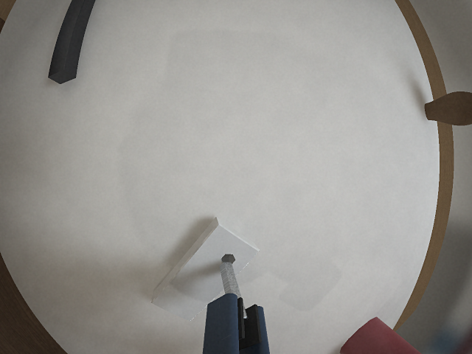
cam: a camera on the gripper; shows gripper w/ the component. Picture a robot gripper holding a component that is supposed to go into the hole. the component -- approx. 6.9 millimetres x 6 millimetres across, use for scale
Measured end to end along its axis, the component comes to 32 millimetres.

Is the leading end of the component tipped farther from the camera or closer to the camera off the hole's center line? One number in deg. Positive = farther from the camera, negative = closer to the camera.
-13

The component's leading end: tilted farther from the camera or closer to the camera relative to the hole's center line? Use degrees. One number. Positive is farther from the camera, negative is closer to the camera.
-13

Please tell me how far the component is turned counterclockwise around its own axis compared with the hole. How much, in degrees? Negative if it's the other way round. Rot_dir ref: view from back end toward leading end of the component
-3

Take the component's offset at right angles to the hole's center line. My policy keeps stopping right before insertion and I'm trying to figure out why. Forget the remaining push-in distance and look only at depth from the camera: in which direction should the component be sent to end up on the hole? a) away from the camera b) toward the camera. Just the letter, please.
b

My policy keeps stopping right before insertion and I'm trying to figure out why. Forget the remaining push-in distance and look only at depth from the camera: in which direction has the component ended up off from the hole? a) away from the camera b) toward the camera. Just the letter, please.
a

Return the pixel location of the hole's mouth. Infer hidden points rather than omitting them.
[228, 259]

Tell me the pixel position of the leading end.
[225, 265]

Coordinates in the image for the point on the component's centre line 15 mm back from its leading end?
[231, 289]

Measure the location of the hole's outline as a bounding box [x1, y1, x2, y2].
[220, 254, 235, 265]

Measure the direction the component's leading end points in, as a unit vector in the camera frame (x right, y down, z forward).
[-0.21, -0.34, 0.92]

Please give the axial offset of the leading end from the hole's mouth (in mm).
1 mm

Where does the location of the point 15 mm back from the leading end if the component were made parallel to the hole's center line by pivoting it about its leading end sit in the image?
[232, 284]

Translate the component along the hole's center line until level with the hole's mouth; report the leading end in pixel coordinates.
[225, 264]

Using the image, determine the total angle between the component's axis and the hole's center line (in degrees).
14°
